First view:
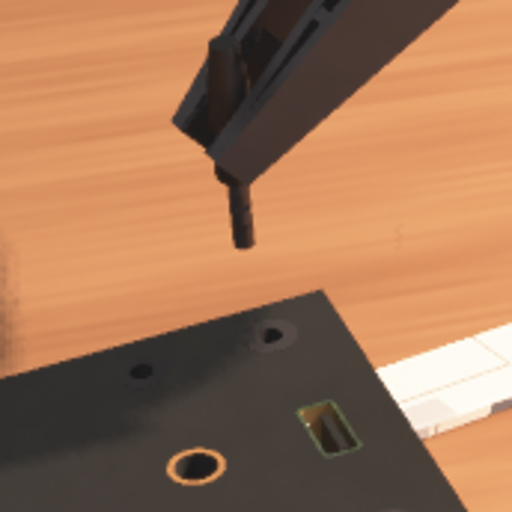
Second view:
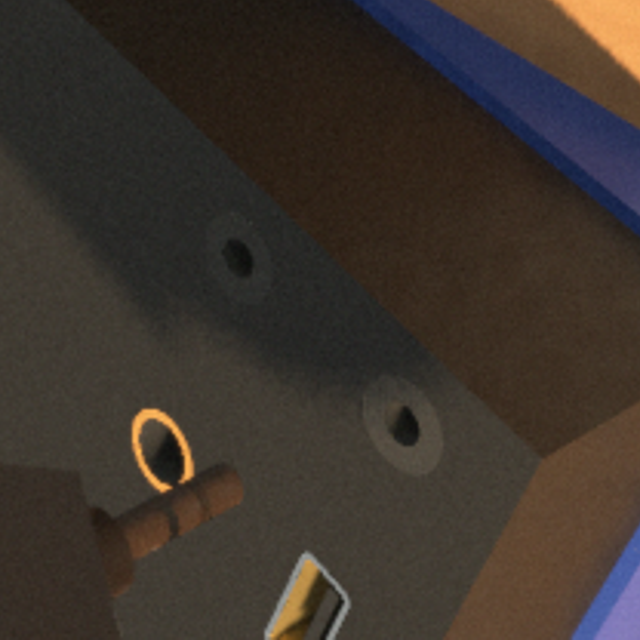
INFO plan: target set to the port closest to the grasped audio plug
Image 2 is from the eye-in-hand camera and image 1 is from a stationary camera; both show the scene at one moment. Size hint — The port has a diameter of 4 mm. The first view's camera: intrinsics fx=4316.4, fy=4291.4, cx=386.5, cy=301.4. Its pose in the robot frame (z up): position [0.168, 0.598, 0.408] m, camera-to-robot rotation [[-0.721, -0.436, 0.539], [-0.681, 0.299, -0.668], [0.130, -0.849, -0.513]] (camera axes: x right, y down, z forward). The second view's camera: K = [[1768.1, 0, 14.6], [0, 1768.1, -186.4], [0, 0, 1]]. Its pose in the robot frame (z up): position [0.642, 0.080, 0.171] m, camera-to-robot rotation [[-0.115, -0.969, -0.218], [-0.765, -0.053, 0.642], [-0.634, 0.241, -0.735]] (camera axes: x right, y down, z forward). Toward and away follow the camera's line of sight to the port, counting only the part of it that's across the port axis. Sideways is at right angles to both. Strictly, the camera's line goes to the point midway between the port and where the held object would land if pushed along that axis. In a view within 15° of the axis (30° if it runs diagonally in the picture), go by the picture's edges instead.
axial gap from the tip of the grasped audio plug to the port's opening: 18.7 mm
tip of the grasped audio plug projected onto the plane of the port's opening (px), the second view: (379, 405)
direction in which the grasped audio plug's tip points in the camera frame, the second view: [0.78, -0.15, 0.61]
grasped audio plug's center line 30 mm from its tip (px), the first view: (227, 88)
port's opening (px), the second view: (402, 423)
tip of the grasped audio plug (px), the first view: (244, 246)

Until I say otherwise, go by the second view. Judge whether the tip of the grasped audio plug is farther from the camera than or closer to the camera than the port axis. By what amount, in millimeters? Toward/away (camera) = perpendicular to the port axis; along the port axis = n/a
farther, 1.4 mm

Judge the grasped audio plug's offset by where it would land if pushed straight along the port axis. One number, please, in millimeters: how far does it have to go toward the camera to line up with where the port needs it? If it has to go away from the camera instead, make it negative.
+1.4 mm
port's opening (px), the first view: (270, 335)

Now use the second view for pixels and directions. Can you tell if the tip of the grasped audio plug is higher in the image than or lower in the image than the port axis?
higher

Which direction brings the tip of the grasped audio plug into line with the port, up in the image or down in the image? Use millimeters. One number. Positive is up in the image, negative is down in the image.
-2.2

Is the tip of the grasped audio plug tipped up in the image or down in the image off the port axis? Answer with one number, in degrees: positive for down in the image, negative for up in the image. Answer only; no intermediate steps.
-1

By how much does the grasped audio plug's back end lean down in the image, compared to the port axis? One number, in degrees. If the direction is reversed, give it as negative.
1
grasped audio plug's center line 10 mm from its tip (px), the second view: (142, 528)
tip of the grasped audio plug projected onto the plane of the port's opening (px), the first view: (255, 341)
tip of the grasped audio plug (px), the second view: (232, 481)
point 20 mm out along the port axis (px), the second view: (243, 508)

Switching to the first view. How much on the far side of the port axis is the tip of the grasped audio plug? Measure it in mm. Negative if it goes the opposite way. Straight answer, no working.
-1.0

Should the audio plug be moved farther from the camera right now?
Yes
